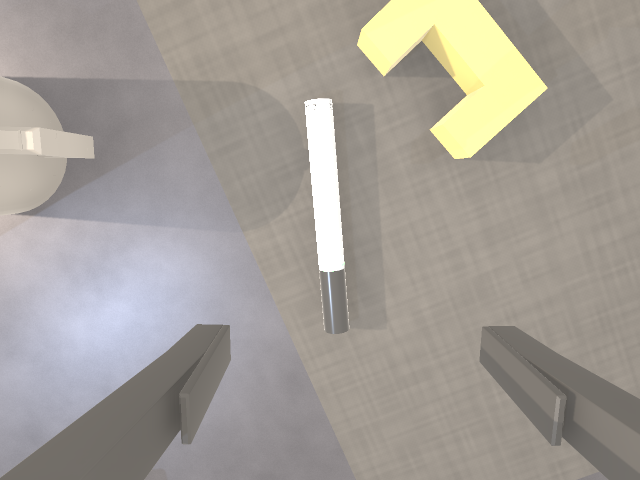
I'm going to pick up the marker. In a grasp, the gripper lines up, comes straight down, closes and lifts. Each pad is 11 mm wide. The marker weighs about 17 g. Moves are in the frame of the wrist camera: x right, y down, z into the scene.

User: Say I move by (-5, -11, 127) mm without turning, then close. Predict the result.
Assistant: It's held firmly, and lifts cleanly.
